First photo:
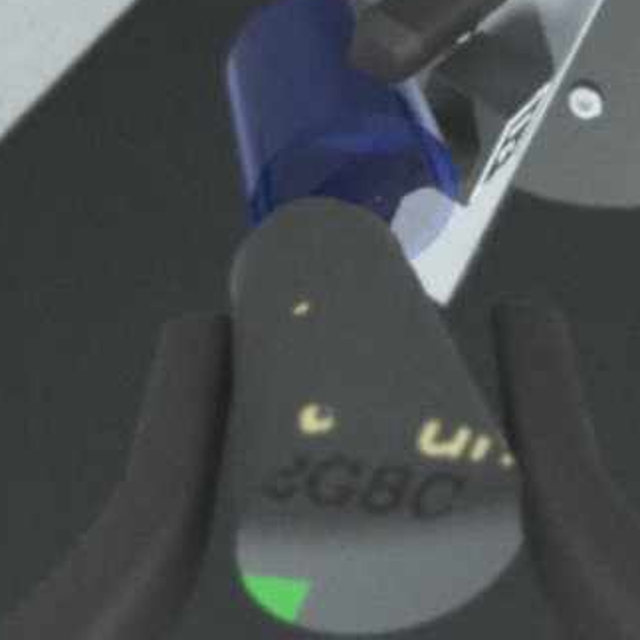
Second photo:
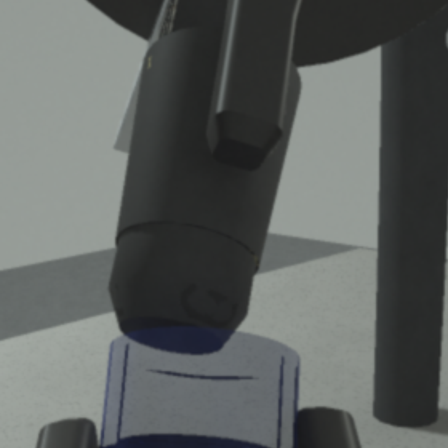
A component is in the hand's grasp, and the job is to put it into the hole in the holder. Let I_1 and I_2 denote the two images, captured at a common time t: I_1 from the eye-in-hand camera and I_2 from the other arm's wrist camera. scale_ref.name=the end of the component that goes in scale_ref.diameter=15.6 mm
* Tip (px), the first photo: (312, 250)
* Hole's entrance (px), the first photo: (355, 201)
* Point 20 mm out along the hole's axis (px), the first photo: (402, 358)
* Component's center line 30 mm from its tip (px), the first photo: (376, 498)
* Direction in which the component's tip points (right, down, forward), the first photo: [-0.15, -0.49, 0.86]
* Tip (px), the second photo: (170, 336)
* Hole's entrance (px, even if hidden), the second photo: (204, 355)
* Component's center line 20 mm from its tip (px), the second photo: (202, 175)
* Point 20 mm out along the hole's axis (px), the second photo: (216, 180)
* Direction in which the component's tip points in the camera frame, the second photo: [-0.19, 0.93, -0.32]
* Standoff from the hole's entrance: 2.9 mm
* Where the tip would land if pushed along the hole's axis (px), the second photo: (168, 362)
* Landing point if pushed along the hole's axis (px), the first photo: (307, 230)

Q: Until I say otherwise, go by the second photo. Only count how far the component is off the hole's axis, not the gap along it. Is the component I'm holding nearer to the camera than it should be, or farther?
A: It's farther than it should be.

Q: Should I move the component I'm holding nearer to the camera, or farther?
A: I should move it nearer.

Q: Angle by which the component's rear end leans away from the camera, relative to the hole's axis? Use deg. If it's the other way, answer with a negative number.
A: +1

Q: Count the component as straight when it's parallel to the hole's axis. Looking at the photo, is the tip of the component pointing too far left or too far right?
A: It's pointing too far left.

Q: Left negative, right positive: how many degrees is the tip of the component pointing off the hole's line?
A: -6°

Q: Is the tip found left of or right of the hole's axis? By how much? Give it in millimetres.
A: Left, 3.7 mm
